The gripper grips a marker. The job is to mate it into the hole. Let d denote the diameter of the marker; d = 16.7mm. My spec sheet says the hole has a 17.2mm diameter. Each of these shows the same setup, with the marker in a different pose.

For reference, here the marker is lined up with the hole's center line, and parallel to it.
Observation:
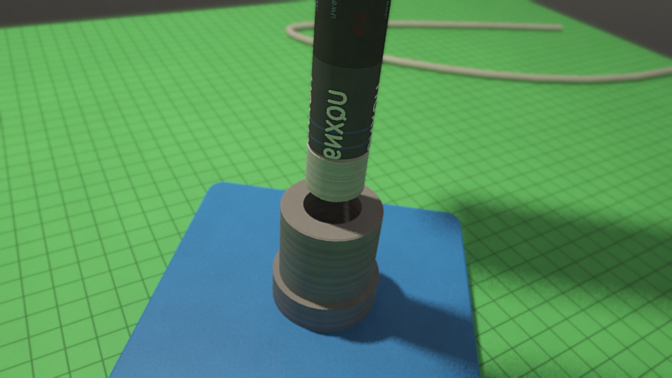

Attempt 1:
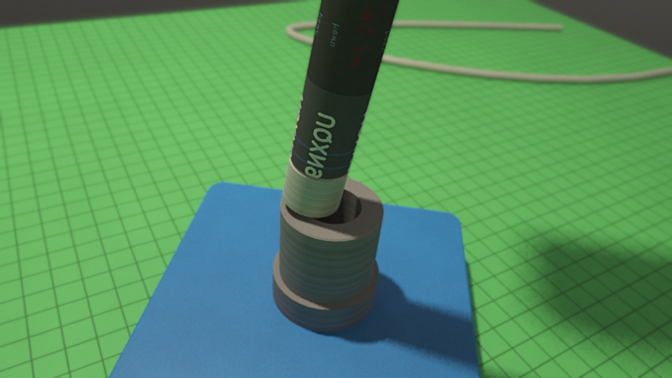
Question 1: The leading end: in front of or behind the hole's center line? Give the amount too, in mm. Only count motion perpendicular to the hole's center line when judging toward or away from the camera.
In front, 0.2 mm
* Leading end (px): [310, 200]
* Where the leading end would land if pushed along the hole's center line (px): [310, 203]
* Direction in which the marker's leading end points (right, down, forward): [-0.22, 0.77, 0.60]
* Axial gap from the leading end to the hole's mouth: 1.2 mm

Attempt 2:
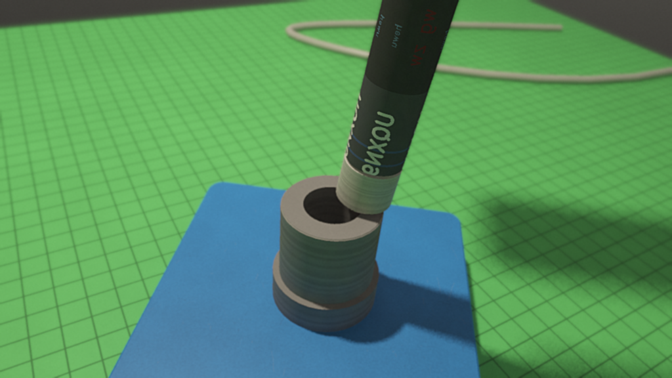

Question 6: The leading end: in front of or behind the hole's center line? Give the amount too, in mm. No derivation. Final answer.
Behind, 3.9 mm
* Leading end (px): [363, 197]
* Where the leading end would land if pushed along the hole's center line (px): [362, 200]
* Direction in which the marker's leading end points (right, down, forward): [-0.19, 0.77, 0.61]
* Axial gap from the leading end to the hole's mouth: 0.9 mm

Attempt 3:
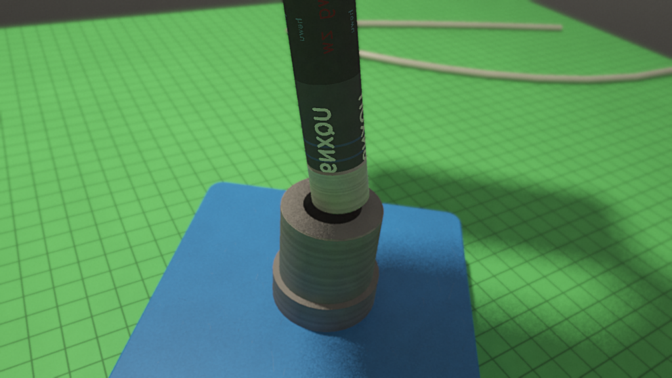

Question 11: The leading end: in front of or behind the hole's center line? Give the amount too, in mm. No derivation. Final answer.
Behind, 1.4 mm
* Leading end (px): [340, 198]
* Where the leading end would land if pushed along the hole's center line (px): [340, 202]
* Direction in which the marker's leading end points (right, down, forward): [0.09, 0.82, 0.57]
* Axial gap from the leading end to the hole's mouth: 1.5 mm

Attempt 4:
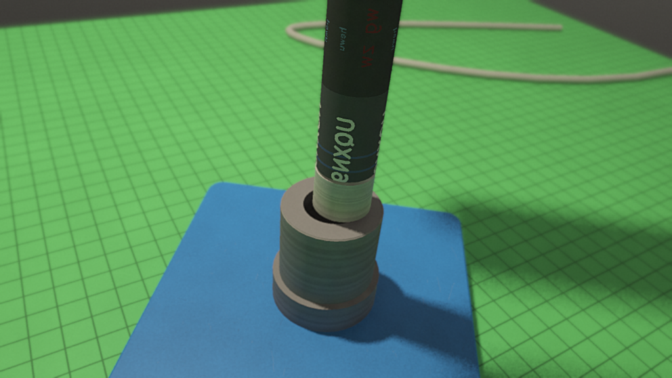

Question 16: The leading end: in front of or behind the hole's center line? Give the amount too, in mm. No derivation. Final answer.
In front, 0.2 mm
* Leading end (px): [341, 205]
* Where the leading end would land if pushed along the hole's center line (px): [341, 206]
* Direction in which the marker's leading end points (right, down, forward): [-0.08, 0.79, 0.60]
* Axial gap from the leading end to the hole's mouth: 0.1 mm

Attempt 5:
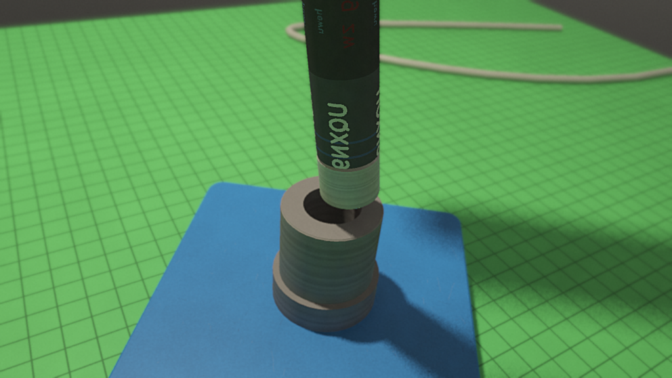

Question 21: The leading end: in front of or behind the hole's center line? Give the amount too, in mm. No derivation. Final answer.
In front, 1.3 mm
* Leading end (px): [349, 191]
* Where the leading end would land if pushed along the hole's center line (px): [347, 209]
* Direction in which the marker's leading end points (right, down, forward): [0.05, 0.77, 0.64]
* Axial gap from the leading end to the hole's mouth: 6.3 mm

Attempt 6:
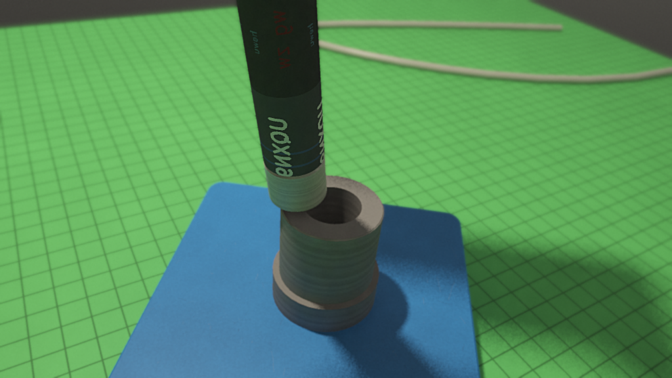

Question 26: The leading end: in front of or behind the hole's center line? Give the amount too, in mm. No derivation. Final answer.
Behind, 1.4 mm
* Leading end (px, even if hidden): [298, 192]
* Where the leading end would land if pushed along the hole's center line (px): [297, 199]
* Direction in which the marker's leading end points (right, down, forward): [0.02, 0.70, 0.71]
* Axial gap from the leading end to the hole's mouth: 2.4 mm

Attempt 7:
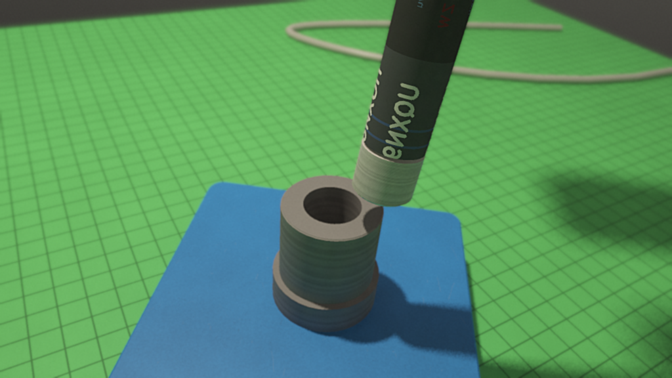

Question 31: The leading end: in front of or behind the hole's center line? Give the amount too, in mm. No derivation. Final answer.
In front, 4.4 mm
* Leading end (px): [381, 191]
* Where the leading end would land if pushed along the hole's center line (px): [376, 220]
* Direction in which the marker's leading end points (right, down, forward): [-0.19, 0.84, 0.51]
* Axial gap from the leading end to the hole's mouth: 10.3 mm
